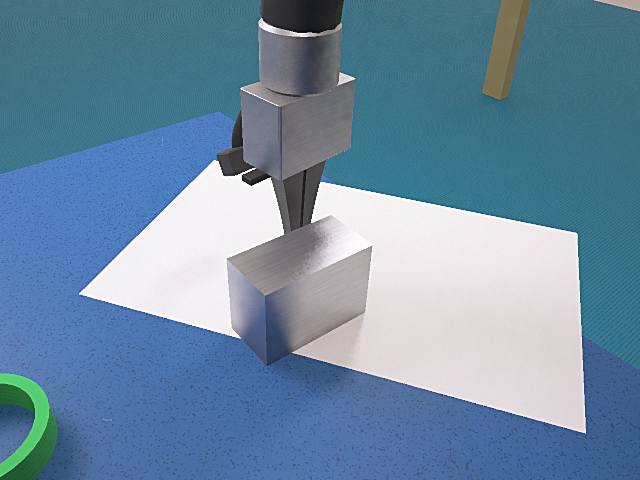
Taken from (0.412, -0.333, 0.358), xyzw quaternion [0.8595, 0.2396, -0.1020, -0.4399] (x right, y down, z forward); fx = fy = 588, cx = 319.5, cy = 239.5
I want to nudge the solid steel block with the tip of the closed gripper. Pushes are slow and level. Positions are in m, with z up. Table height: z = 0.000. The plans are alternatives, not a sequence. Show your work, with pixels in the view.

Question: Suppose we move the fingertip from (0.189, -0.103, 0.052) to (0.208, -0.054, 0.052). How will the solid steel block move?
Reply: Center of mass: (300, 287)
Path: (199, 321) to (258, 293)
The line of the push goes through the center of mass.
That leaves almost no lever to turn it.
Answer: It slides along with almost no turn.

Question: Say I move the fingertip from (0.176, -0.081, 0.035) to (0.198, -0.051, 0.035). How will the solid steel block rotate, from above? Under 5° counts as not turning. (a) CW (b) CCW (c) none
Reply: Center of mass: (300, 287)
Path: (206, 315) to (251, 302)
The line of the push goes through the center of mass.
That leaves almost no lever to turn it.
Answer: c

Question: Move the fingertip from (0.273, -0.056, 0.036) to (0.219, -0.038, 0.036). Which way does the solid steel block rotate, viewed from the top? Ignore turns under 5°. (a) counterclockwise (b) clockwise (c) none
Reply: Center of mass: (300, 287)
Path: (329, 342) to (282, 302)
Looking along the push, its line passes 0.022 m left of the center of mass.
Pushing on the left turns it clockwise.
Answer: b

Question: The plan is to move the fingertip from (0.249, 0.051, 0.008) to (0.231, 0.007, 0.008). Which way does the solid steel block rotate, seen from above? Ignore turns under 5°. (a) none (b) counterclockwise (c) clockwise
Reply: Center of mass: (300, 287)
Path: (362, 280) to (321, 301)
The line of the push goes through the center of mass.
That leaves almost no lever to turn it.
Answer: a
